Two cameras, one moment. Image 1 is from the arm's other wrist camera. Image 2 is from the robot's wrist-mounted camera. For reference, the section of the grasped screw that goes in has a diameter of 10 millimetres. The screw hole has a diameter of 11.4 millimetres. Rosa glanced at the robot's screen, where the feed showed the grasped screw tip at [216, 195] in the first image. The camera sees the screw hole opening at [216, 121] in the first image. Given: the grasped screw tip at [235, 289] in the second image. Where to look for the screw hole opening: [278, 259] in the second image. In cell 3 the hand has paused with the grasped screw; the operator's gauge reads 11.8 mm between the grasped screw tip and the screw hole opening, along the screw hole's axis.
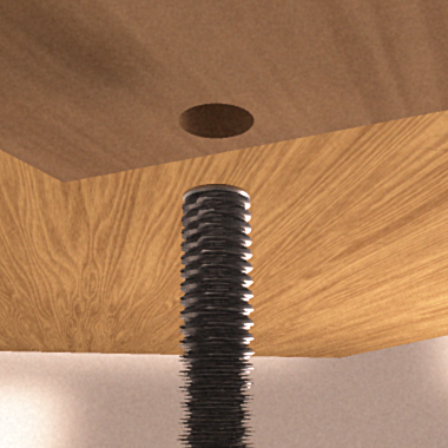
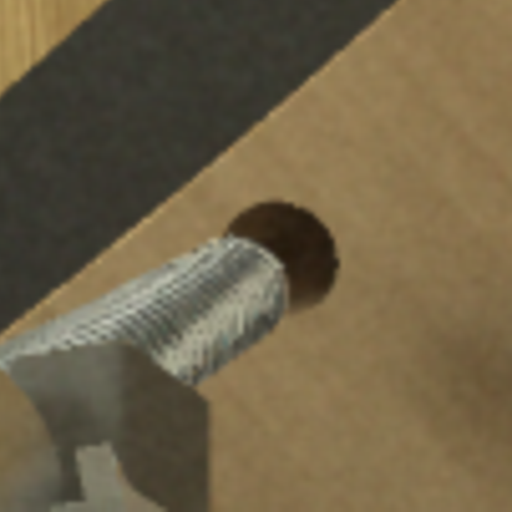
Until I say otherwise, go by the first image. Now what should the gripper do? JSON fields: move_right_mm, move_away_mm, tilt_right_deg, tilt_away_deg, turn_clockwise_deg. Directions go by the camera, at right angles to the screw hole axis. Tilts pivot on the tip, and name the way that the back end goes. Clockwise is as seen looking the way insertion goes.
{"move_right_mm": 0.0, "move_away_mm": 0.3, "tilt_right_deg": 0, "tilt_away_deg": 0, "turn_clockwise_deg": 0}
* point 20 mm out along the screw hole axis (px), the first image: [216, 251]
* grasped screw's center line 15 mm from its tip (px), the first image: [216, 302]
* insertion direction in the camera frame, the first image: [0.00, -0.92, 0.39]
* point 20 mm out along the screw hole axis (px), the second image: [201, 308]
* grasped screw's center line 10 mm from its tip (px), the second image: [193, 315]
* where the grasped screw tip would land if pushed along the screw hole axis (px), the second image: [278, 262]
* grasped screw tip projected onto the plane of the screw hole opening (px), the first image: [216, 121]
